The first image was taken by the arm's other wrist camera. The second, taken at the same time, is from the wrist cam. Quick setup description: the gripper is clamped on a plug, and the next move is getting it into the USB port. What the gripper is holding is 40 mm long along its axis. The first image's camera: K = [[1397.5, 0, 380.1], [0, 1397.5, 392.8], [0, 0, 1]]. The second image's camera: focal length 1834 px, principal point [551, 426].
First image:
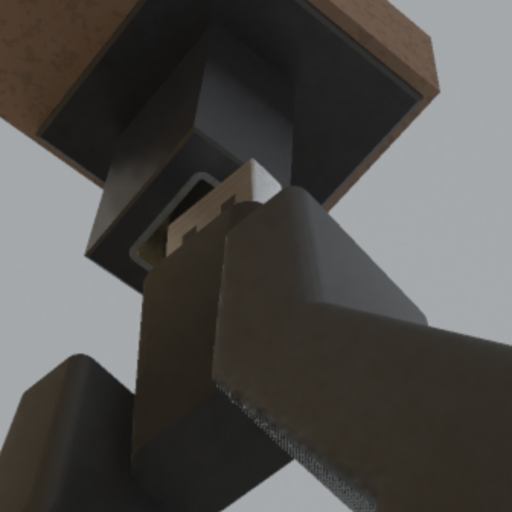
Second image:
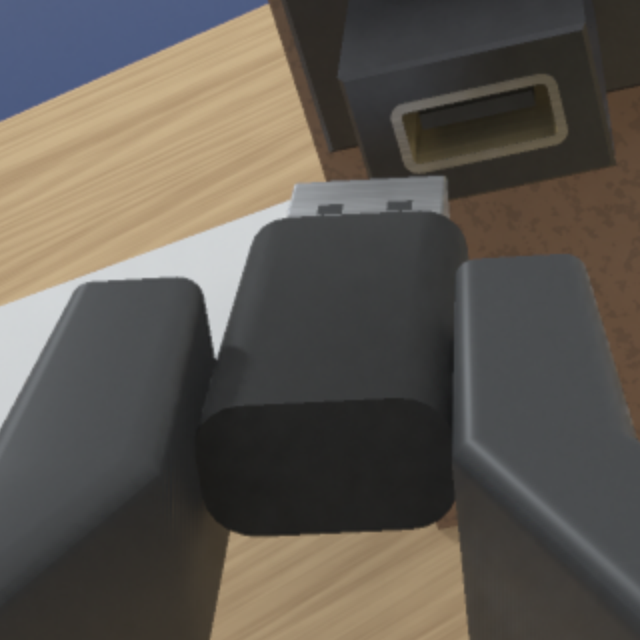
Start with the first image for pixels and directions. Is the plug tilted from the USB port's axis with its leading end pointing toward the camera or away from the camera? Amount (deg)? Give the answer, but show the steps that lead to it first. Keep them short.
If it were straight, the plug would be seen about 27° from end-on
It's seen about 29° from end-on
Its back end leans 29 - 27 = 2° away from the camera, so its leading end points toward the camera
Final answer: toward, 2°
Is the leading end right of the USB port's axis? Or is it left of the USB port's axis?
right
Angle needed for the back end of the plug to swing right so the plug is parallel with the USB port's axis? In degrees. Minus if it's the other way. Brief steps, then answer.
Leading end at [224, 206]
30 mm back along its center line: [225, 377]
If it were straight, that would be at [202, 365]
The difference has a component of 24.2 px right
At about 11.75 px/mm, that's 24.2 / 11.75 = 2.1 mm
Its back end leans asin(2.1 / 30) = 4° that way, so its leading end points left
Final answer: -4
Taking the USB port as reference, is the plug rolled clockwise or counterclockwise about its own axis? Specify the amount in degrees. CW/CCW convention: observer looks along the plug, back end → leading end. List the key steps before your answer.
Across its leading end, its midline runs from [182, 240] to [267, 171]
Matched to the USB port, that would run from [189, 245] to [260, 165]
So it's rolled about 10° clockwise
Final answer: clockwise, 10°
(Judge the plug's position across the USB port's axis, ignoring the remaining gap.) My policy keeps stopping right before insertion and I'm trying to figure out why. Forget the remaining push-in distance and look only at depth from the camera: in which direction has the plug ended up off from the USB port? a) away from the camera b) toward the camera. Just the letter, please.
b
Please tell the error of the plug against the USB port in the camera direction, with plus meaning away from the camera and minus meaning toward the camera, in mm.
-8.1 mm
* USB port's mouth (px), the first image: [185, 228]
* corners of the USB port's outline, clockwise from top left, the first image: [201, 177], [236, 202], [170, 277], [135, 253]
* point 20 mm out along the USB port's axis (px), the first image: [168, 322]
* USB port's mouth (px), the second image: [479, 124]
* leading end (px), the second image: [373, 204]
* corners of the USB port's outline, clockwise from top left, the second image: [400, 113], [546, 82], [558, 134], [414, 165]
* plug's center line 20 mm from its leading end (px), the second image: [352, 320]
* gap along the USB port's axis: 9.0 mm
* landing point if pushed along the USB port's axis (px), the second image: [377, 154]
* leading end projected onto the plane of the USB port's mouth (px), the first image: [229, 168]
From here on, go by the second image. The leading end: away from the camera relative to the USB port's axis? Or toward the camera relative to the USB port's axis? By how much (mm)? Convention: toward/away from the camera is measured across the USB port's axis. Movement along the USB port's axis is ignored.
away, 3.2 mm
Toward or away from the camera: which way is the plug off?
Away from the camera
